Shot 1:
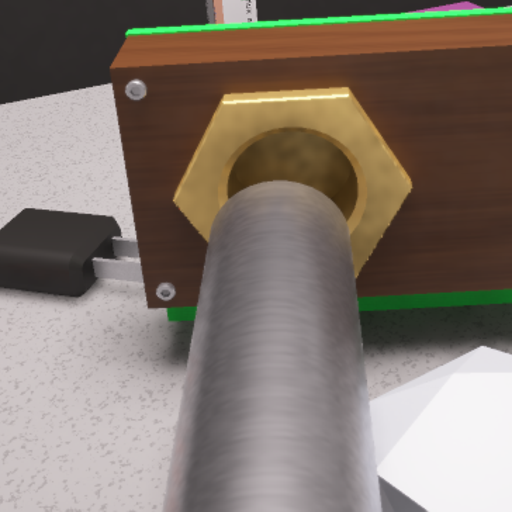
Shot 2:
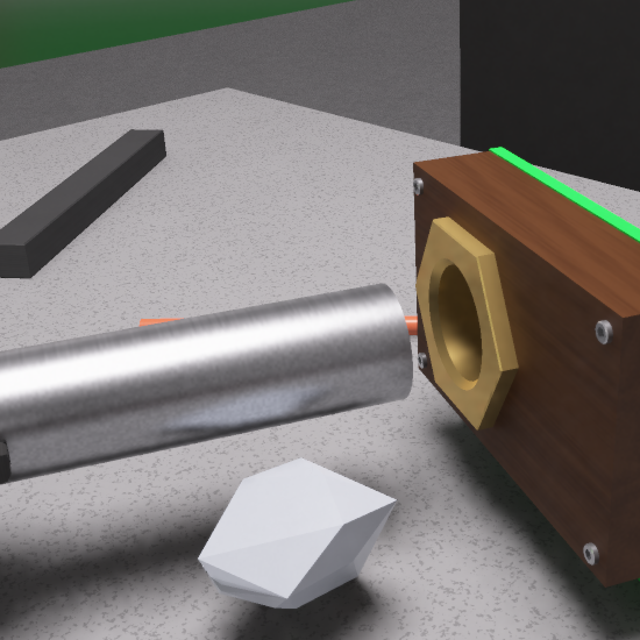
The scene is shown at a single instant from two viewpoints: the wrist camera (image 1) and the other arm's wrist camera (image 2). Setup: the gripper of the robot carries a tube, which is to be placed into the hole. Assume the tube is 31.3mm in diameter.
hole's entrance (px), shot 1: (292, 195)
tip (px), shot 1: (280, 243)
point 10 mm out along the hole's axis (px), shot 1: (292, 216)
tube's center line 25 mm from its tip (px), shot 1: (278, 311)
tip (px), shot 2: (391, 341)
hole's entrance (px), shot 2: (454, 324)
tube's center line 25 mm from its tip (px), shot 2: (300, 359)
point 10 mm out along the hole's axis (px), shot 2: (419, 331)
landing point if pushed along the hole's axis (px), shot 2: (449, 330)
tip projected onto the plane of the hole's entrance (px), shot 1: (281, 206)

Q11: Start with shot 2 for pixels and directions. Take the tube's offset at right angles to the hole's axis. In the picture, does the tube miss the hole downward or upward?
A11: It misses downward in the picture.

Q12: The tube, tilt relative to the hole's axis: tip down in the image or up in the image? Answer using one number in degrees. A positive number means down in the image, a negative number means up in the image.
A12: 0

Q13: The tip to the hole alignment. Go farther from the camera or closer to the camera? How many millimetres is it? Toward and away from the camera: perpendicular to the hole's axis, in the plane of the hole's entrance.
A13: 4.0 mm closer

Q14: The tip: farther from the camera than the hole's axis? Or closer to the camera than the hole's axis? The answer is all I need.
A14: farther

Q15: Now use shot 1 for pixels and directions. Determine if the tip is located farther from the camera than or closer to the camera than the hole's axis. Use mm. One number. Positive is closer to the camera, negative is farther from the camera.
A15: -3.2

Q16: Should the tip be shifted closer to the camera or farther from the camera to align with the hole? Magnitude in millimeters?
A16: 3.2 mm closer
